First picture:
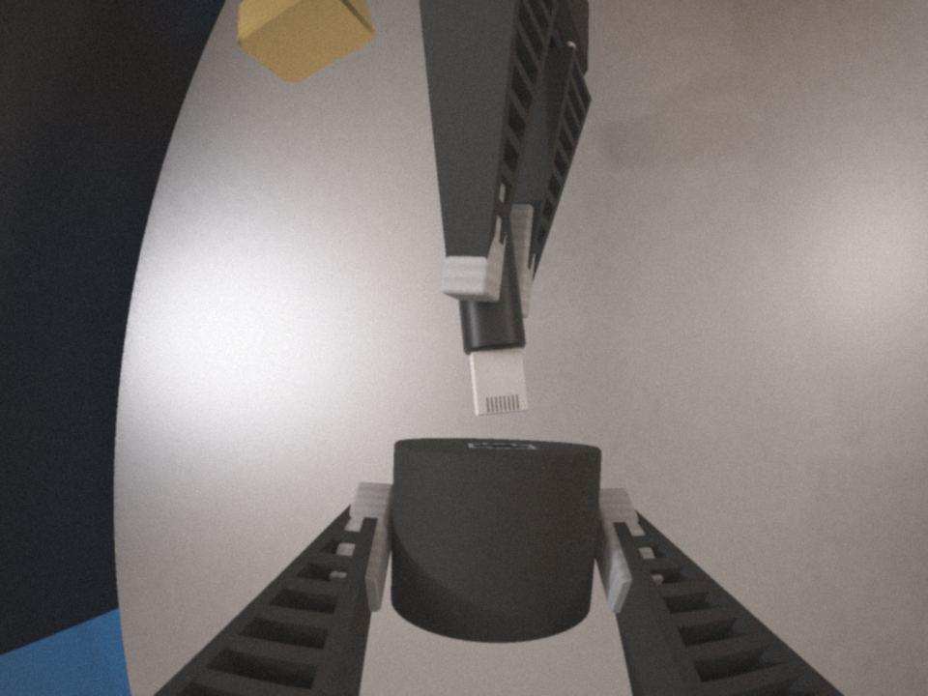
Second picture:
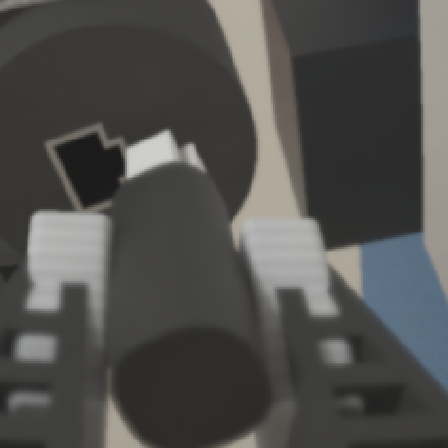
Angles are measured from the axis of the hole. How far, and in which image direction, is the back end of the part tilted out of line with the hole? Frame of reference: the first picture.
8° to the left
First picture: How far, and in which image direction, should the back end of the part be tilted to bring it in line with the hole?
8° to the right
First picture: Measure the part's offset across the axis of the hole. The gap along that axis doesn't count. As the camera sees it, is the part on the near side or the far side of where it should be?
the far side
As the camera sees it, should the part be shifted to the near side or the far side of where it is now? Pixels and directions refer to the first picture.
the near side
